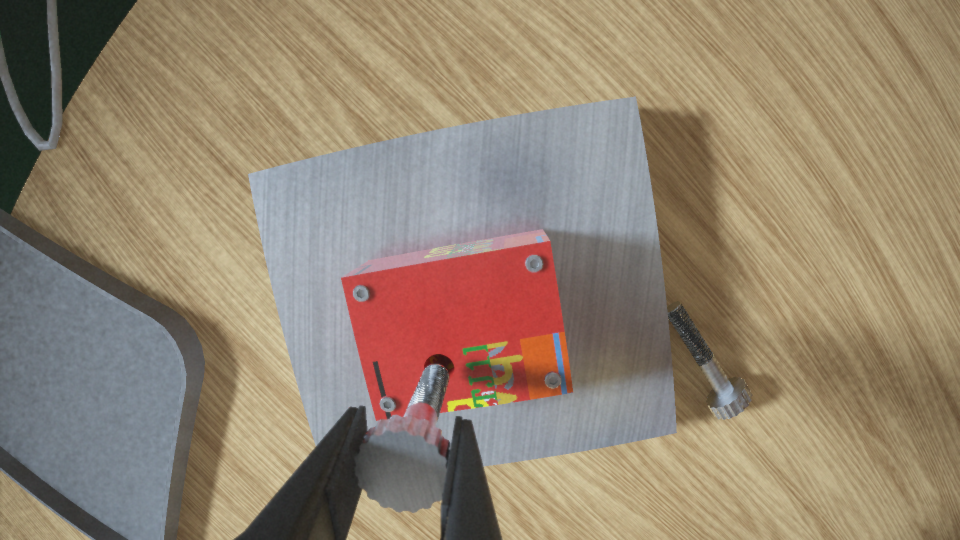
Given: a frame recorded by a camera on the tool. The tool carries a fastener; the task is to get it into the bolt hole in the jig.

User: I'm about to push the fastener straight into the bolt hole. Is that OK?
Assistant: Yes. It's lined up and straight, so guide it straight in.
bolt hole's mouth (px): (439, 368)
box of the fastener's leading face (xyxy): [422, 363, 449, 388]
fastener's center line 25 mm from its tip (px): (422, 412)
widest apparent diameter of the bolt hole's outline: 31 px
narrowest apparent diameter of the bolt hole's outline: 28 px
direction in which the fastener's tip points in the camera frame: [0.05, -0.17, 0.98]
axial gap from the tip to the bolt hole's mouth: 7.5 mm
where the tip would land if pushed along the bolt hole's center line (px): (439, 367)
